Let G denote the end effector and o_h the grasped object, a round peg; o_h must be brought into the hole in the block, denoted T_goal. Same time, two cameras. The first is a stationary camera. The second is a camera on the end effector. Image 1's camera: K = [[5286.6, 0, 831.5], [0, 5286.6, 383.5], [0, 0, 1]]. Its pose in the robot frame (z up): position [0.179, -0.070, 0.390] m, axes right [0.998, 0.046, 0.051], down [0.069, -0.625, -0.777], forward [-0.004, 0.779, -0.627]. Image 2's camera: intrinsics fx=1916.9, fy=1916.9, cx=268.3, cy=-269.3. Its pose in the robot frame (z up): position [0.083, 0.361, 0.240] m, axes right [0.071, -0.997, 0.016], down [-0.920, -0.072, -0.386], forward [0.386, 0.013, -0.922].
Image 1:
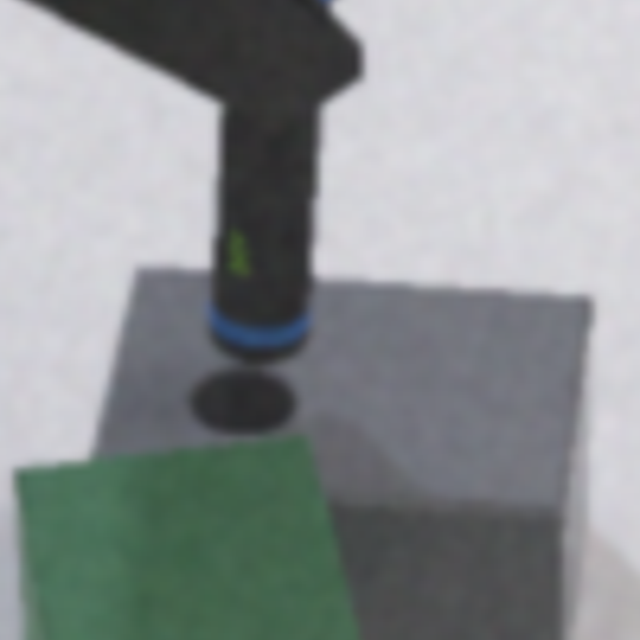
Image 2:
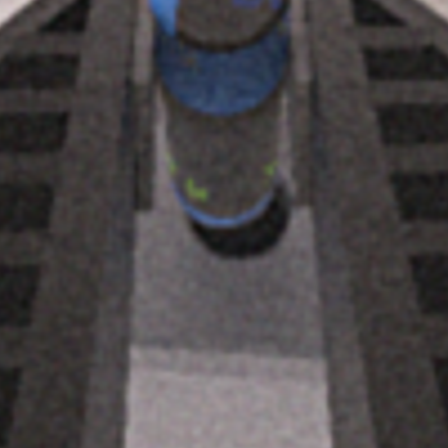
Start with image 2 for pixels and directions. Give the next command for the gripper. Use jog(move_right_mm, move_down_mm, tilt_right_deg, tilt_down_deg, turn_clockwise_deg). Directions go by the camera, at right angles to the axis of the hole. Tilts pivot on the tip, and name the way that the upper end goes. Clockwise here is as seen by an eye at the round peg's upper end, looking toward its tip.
jog(1.8, 1.5, 0, 4, 0)
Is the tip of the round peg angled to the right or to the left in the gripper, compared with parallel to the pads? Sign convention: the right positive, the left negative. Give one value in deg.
0.0
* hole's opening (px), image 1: [244, 400]
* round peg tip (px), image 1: [258, 337]
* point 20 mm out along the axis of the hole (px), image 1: [240, 250]
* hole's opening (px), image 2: [240, 204]
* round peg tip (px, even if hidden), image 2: [223, 178]
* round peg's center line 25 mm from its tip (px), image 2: [222, 114]
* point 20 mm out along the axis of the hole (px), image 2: [241, 171]
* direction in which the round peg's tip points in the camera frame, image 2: [-0.02, 0.44, 0.90]
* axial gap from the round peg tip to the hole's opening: 7.2 mm
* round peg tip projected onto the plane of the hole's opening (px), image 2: [224, 189]
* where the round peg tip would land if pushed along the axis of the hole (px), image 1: [259, 390]
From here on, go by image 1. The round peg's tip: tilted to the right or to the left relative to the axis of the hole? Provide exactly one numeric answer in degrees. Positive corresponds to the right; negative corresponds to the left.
-3.6
